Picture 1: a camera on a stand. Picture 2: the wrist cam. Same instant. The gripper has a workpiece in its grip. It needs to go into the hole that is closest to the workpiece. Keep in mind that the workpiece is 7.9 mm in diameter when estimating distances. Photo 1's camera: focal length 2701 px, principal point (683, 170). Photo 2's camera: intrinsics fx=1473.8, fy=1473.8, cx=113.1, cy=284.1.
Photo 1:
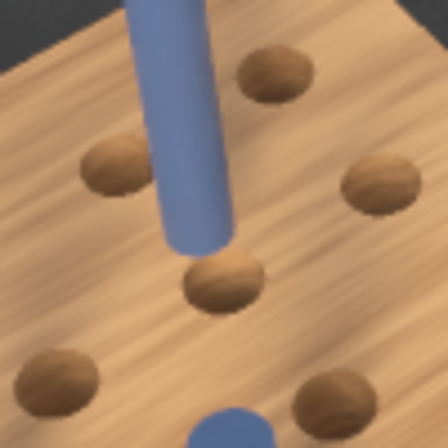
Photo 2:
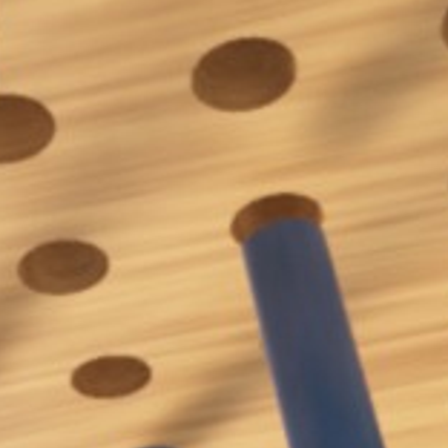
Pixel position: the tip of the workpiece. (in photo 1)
(199, 228)

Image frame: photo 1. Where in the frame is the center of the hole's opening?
(223, 281)

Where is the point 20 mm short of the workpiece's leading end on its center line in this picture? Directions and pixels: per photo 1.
(180, 106)

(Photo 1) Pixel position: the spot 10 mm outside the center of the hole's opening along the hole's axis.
(211, 225)

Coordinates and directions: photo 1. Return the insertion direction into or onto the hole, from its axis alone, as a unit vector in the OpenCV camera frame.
[0.00, 0.63, 0.78]

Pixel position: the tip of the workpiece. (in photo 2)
(283, 245)

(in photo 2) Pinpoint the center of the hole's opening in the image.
(276, 223)

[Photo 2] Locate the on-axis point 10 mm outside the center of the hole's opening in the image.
(294, 308)

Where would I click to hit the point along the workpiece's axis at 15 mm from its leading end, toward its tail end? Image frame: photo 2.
(319, 384)

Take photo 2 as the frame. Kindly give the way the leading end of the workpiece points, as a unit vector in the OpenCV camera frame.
[-0.14, -0.80, 0.58]

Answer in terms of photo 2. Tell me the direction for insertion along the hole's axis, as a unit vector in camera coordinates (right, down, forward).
[-0.09, -0.81, 0.58]

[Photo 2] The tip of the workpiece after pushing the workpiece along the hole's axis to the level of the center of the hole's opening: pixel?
(274, 199)

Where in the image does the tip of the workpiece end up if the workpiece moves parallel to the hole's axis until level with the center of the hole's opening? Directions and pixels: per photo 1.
(206, 259)

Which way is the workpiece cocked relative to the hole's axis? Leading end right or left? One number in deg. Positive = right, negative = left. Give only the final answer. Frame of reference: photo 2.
-3

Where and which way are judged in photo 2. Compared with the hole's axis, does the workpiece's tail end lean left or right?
Right

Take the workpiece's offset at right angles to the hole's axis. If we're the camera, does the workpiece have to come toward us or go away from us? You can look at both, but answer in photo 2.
away from us

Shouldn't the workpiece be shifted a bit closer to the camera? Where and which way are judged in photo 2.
No

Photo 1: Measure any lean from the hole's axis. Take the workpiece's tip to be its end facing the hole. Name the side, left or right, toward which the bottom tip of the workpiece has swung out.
left
